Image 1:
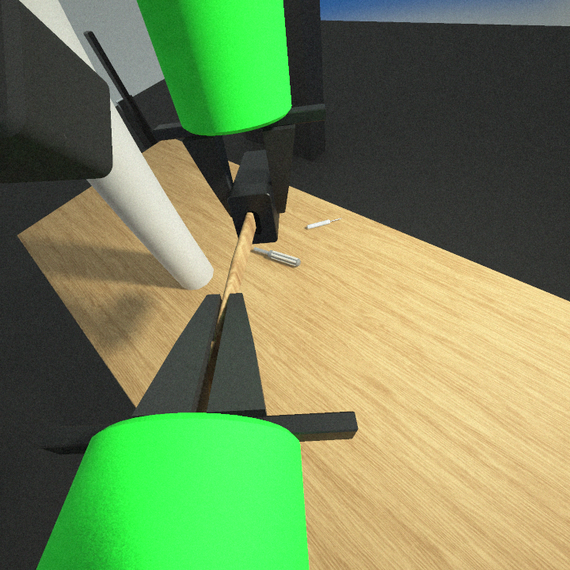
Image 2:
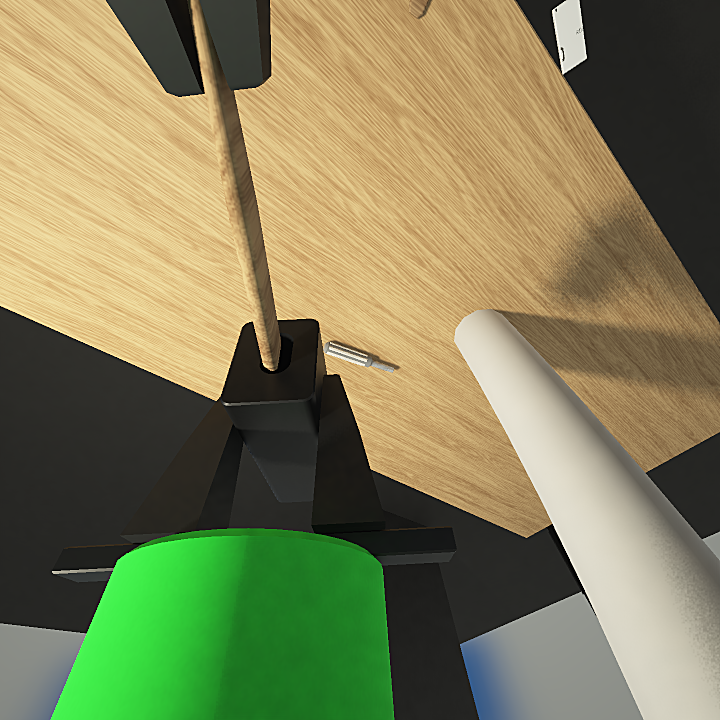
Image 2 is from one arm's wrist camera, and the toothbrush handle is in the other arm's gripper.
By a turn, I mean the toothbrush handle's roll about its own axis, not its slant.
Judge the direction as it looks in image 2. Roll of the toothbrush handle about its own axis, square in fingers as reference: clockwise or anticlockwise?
Anticlockwise
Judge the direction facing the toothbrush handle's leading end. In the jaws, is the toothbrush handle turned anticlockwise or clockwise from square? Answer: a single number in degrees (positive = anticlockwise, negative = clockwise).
-7
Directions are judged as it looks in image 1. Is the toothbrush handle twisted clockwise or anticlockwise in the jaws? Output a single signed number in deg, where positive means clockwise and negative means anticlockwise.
-7
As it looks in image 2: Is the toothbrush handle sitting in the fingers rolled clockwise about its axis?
No
